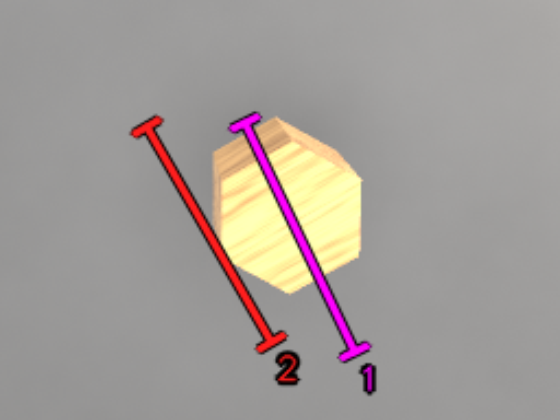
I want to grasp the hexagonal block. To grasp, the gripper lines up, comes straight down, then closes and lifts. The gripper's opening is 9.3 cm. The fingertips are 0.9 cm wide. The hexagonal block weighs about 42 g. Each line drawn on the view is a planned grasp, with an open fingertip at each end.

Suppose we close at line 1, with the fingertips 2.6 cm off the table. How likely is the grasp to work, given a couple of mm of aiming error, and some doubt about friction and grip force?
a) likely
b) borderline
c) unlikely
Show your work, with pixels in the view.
Open fingertips: (245, 122) and (354, 351)
Way in: clear.
The fingers overlap it by 1.3 cm from their tips.
Width at the pads: 4.5 cm
Once gripped, the pads press on it head-on.
Weight: about 42 g
Center of mass: (282, 201), 0.1 cm horizontally from the middle of where it's gripped
The pads can hold that.
Answer: a
